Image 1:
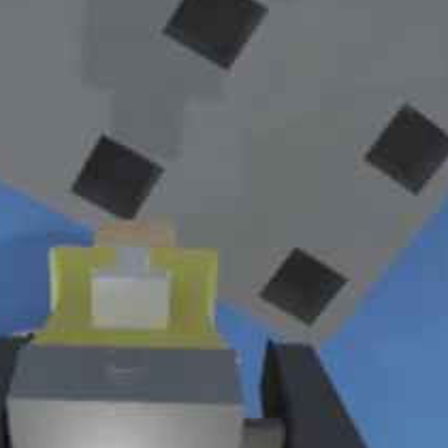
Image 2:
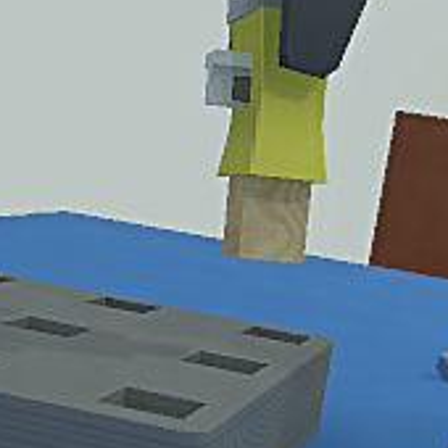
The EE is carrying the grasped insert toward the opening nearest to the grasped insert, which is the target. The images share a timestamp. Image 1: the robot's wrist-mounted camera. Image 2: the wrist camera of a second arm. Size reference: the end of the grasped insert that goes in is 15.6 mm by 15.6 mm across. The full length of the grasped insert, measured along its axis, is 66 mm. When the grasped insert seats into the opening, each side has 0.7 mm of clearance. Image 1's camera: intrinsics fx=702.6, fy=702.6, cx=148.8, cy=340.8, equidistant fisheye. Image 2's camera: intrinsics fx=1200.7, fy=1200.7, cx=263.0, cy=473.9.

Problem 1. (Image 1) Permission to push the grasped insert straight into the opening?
No. Swing the grasped insert's rear end 4 degrees left and 3 degrees to the far side, pivoting on its leading end. Roll it 28 degrees clockwise, as seen from its rear end. Shift the grasped insert 8.7 mm left and 4.8 mm to the near side. Then push it straight in.
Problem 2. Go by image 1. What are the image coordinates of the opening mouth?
(116, 180)
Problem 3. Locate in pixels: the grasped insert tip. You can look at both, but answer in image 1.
(135, 252)
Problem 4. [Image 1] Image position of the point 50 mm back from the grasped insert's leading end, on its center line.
(128, 393)
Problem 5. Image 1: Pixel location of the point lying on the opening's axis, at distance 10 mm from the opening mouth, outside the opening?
(110, 195)
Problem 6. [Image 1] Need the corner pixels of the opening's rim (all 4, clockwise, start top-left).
(101, 133), (165, 169), (130, 224), (69, 191)
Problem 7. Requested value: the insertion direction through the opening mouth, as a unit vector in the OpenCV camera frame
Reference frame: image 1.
[0.09, -0.56, 0.82]
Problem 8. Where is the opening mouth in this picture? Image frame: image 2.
(225, 362)
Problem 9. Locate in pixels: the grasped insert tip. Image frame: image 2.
(262, 259)
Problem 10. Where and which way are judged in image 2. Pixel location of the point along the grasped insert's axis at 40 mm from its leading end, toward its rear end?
(279, 81)
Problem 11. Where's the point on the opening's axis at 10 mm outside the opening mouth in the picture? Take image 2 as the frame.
(232, 320)
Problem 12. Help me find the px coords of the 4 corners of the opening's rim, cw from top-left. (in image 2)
(180, 360), (200, 350), (268, 364), (252, 375)
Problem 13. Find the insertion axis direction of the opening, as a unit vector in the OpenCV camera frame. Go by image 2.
[-0.16, 0.95, 0.27]
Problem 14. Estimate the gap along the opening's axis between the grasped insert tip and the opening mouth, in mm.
24.0 mm
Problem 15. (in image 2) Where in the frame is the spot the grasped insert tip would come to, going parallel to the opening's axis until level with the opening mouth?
(246, 359)
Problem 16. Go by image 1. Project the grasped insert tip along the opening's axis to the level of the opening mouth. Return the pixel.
(146, 208)
